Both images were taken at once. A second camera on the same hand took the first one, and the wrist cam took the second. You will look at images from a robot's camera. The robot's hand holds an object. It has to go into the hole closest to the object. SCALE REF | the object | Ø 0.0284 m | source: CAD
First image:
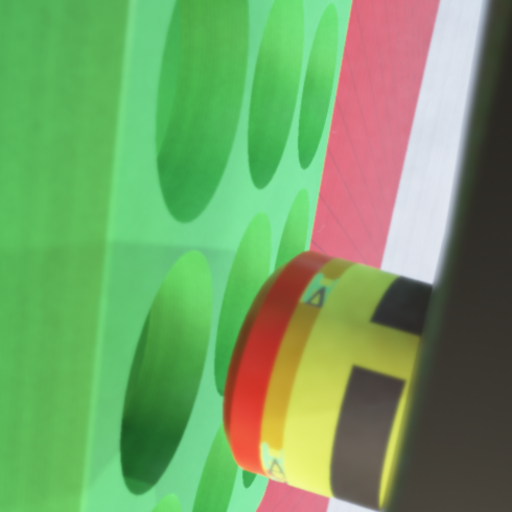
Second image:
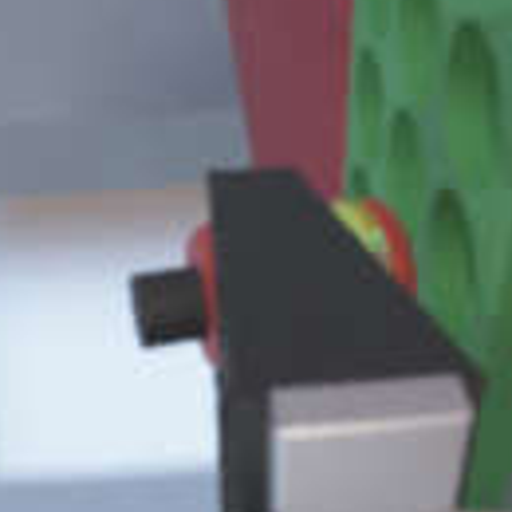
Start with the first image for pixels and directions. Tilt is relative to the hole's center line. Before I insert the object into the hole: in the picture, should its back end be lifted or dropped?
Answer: Lifted
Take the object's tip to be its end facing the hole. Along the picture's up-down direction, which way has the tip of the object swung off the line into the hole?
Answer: Upward
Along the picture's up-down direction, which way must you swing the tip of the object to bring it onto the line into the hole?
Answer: Downward
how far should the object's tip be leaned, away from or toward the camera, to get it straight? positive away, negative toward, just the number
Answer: -9°
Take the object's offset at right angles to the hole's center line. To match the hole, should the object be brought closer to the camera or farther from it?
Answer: Closer
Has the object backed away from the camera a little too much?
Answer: Yes
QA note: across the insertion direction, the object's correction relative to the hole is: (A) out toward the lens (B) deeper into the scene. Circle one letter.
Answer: A
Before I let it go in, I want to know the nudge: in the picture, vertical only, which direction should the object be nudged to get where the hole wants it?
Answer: Down
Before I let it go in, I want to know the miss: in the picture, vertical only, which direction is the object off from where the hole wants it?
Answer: Up
